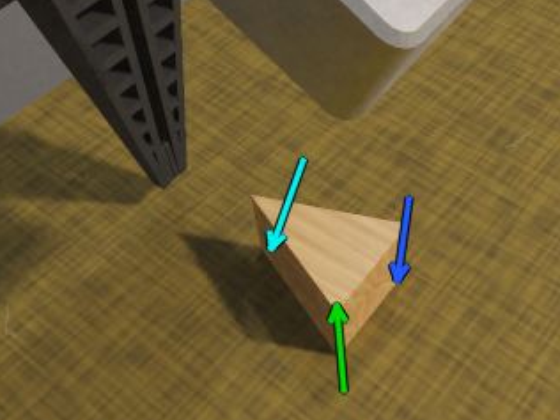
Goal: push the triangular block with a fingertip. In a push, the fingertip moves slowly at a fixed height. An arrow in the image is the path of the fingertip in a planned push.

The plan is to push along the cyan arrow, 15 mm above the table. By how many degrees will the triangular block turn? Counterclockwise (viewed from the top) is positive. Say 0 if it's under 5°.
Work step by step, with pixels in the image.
The push goes from (303, 159) to (271, 248).
In the image, it goes mostly down.
The center of mass is at (332, 267).
The push's line passes left of the center of mass.
Pushing down, left of the center of mass, turns it counterclockwise.
Answer: 33
